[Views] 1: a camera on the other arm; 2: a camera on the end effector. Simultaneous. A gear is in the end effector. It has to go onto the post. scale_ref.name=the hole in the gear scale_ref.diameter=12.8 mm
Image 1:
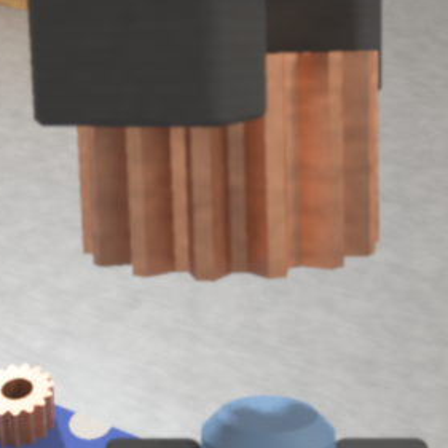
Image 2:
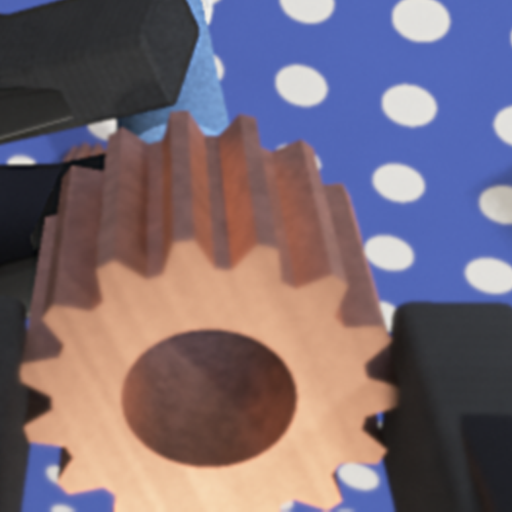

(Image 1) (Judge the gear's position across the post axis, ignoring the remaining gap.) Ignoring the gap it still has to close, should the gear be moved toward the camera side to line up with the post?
Yes
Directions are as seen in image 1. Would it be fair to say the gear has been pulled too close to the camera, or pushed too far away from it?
pushed
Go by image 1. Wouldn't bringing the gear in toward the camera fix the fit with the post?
Yes
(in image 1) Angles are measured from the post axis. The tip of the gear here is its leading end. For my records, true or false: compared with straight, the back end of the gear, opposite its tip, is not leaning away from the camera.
True
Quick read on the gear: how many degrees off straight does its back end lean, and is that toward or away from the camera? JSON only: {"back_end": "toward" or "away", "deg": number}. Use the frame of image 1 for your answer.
{"back_end": "toward", "deg": 3}
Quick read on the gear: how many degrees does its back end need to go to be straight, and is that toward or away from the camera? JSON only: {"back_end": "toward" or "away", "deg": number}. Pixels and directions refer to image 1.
{"back_end": "away", "deg": 3}
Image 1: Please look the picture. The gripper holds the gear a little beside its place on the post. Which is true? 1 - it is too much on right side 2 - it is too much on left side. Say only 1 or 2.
2
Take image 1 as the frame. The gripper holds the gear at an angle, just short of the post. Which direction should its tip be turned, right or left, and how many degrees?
Left, 2 degrees
